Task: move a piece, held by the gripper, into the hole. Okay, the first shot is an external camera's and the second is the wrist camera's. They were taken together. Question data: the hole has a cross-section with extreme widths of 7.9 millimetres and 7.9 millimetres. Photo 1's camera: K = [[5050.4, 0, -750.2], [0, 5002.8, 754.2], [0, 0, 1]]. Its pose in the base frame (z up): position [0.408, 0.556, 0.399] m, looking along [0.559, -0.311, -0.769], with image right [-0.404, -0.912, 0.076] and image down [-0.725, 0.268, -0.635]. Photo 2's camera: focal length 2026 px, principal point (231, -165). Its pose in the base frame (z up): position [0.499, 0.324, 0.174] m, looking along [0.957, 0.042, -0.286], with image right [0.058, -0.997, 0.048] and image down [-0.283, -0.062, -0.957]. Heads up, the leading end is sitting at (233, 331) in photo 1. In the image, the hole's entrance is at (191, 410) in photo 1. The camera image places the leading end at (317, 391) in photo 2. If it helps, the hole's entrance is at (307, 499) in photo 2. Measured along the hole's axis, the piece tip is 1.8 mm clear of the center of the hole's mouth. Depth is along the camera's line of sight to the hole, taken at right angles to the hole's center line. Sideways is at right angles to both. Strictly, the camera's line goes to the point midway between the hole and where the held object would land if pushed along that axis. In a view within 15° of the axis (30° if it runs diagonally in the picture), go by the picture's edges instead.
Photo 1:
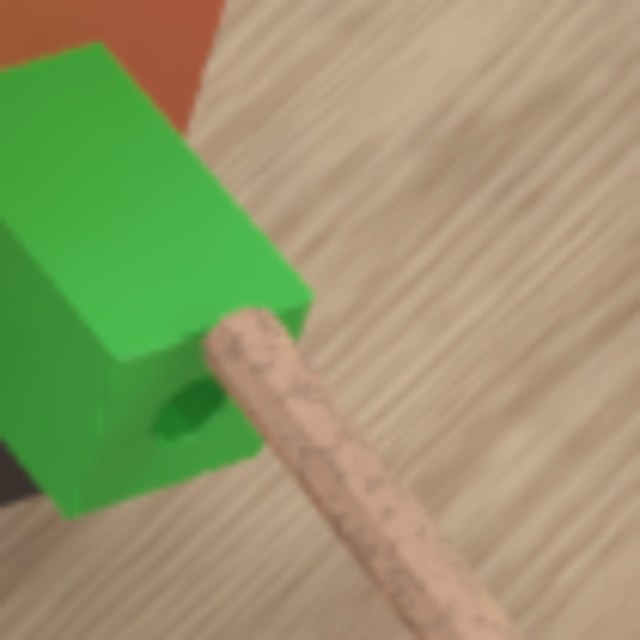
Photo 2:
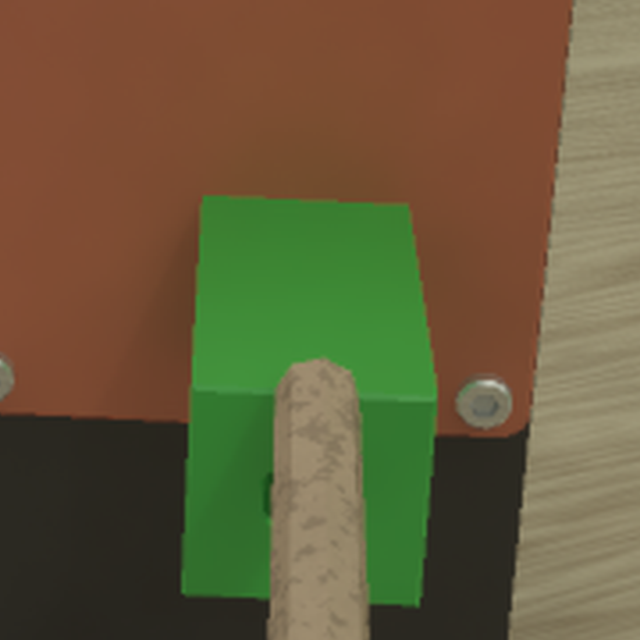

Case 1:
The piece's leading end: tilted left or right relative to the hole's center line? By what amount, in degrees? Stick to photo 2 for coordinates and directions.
Right, 1.4 degrees

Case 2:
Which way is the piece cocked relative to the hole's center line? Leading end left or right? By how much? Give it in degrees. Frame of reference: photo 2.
Right, 1.4 degrees

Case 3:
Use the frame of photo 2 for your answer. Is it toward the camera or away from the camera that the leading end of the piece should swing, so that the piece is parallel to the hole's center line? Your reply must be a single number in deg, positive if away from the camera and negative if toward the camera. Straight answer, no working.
1.6

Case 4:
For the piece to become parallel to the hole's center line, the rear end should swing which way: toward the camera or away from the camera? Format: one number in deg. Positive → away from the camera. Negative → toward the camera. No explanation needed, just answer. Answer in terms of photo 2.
-1.6

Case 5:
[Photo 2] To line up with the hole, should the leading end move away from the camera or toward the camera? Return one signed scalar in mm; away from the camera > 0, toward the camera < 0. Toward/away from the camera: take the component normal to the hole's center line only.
12.3

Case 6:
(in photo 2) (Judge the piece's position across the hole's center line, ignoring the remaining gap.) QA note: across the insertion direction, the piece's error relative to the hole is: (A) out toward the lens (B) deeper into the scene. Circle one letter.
A
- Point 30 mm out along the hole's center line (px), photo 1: (373, 633)
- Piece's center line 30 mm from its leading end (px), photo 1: (412, 565)
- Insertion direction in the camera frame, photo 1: [-0.44, -0.71, 0.54]
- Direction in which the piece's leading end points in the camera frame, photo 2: [0.04, -0.31, 0.95]
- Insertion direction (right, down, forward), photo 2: [0.01, -0.29, 0.96]
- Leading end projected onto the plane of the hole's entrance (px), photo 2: (316, 379)
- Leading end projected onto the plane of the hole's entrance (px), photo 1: (222, 318)

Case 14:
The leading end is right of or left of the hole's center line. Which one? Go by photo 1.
Right

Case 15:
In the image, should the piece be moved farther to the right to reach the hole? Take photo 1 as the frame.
No

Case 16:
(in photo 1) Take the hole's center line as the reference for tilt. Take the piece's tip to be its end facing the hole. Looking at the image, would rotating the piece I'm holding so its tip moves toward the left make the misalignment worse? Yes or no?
No

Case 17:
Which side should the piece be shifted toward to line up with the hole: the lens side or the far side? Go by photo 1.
the far side

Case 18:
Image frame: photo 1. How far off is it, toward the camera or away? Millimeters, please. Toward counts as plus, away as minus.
+9.8 mm
